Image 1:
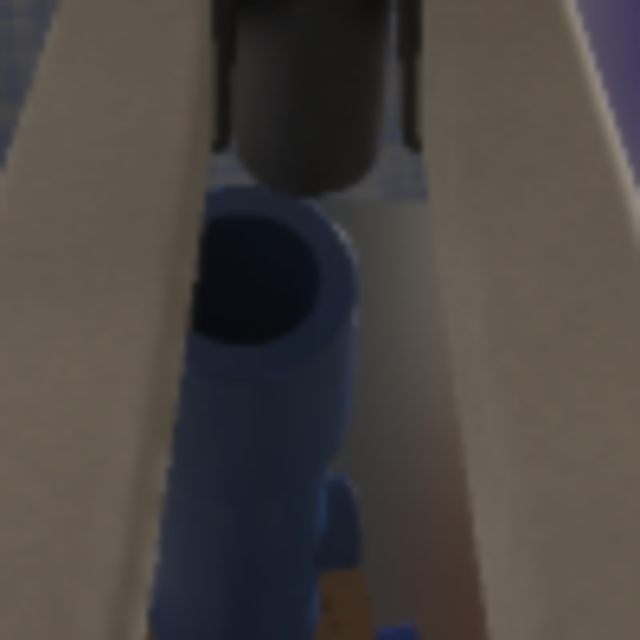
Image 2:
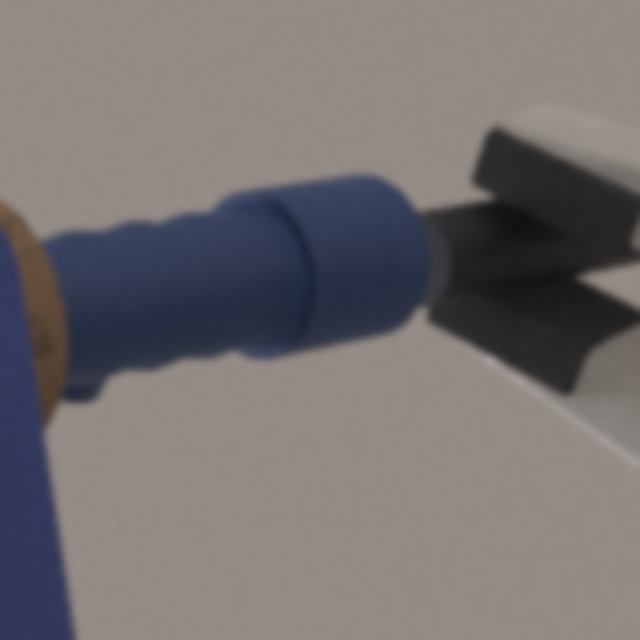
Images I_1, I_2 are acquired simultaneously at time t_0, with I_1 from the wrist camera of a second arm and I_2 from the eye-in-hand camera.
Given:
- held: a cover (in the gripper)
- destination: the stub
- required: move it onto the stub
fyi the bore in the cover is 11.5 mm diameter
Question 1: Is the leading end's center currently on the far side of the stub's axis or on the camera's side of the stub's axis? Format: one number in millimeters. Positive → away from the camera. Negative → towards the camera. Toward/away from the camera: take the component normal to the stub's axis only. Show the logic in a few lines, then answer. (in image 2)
Image 2: leading end at (367, 255), stub at (411, 260)
Image 1: leading end at (243, 278), stub at (307, 136)
Let g be the gap along the axis, d the offset away from image 2's camera, and s the offset downward in image 2
s ≈ -1.4 mm
In image 2 it looks 4.2 mm out along the axis: 0.68 g + 0.73 d = 4.2
In image 1 it looks 10.3 mm out along the axis: 0.62 g - 0.65 d + 0.43 s = 10.3
Solving: g = 11.9 mm, d = -5.4 mm
Final answer: -5.4
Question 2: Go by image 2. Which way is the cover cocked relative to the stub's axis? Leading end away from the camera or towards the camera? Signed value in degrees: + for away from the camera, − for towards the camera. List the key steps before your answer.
If it were straight, the cover would be seen about 44° from end-on
It's seen about 44° from end-on
Its rear end leans 44 - 44 = 0°
Final answer: 0
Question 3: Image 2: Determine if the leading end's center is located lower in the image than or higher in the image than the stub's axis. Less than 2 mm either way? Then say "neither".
neither
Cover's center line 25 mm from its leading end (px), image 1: (238, 468)
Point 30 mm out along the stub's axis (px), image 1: (294, 380)
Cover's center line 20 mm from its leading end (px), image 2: (222, 281)
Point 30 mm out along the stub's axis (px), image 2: (204, 299)
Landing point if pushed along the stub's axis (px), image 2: (447, 241)
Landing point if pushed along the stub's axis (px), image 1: (245, 175)
